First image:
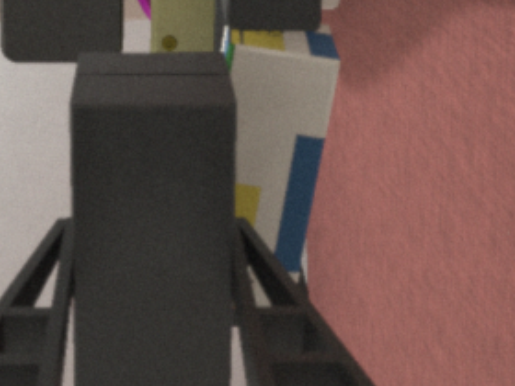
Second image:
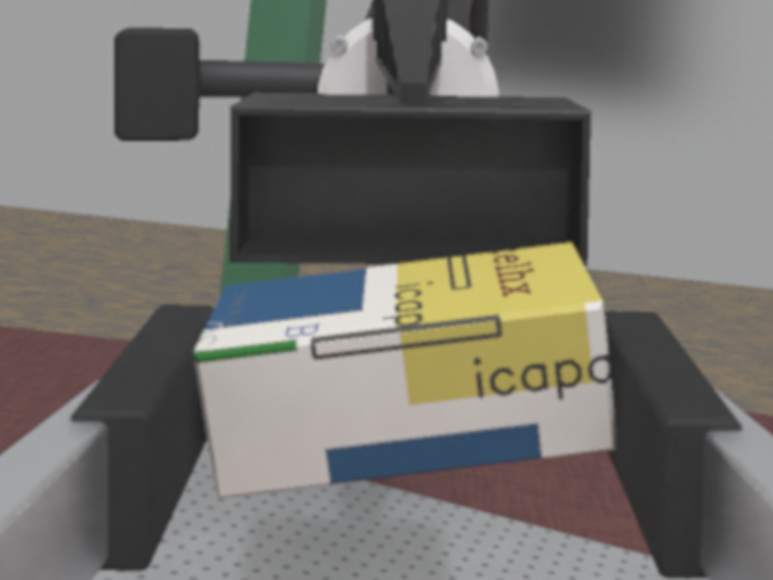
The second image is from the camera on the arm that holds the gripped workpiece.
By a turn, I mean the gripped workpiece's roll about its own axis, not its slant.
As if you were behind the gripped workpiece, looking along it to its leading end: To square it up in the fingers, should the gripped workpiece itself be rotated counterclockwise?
no
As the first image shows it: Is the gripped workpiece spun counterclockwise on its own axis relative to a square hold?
no
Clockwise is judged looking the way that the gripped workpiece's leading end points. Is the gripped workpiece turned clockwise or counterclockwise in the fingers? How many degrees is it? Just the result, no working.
counterclockwise, 8°
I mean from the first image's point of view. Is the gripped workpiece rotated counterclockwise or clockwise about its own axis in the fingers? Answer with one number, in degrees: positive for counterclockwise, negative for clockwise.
-8
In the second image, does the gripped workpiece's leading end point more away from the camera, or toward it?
away
